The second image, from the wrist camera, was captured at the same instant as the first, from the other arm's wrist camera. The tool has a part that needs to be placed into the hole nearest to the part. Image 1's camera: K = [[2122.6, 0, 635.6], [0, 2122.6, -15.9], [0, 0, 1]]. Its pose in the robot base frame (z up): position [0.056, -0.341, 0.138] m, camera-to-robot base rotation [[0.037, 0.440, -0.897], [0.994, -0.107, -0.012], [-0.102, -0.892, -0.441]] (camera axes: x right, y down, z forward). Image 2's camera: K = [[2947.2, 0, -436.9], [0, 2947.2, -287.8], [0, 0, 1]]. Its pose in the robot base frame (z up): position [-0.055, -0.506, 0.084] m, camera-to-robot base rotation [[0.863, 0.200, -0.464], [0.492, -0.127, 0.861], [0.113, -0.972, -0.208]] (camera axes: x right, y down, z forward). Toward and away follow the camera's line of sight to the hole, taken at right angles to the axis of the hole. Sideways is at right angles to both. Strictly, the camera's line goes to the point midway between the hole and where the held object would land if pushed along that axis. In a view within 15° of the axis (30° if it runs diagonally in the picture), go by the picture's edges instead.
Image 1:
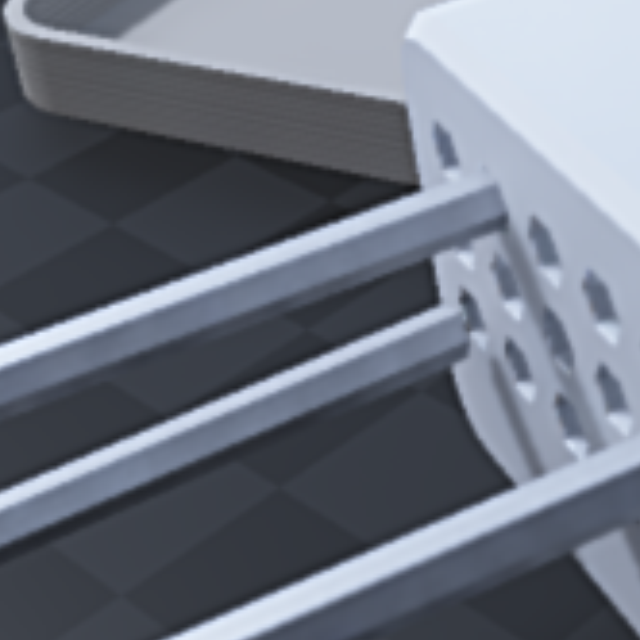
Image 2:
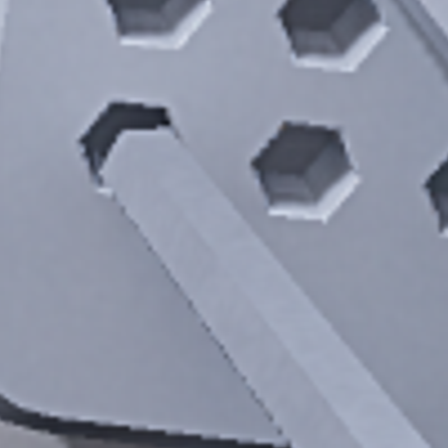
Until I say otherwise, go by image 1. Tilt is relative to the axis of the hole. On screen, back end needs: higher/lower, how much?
Higher, 1.6°
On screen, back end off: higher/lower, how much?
Lower, 1.6°
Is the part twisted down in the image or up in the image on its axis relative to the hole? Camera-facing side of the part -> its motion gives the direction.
up
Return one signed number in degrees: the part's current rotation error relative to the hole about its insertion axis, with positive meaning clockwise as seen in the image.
-9.7
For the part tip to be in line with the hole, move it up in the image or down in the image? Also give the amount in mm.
1 mm up
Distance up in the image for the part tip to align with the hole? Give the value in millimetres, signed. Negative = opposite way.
1
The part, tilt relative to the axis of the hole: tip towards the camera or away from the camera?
away
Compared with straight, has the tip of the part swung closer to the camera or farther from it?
farther
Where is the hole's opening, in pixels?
(473, 317)
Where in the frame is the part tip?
(459, 330)
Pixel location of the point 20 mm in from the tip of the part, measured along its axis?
(247, 422)
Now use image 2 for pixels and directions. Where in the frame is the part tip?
(144, 167)
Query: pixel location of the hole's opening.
(132, 149)
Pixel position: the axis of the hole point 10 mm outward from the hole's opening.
(161, 220)
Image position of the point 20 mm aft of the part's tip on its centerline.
(254, 312)
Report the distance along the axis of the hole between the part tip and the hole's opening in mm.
2 mm
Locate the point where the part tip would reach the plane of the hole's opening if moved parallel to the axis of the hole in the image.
(140, 156)
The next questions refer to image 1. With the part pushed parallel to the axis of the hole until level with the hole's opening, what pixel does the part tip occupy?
(476, 323)
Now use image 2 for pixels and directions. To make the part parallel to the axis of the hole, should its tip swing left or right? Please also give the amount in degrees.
6.1° right
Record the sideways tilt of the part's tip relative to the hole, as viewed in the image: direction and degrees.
Left, 6.1°
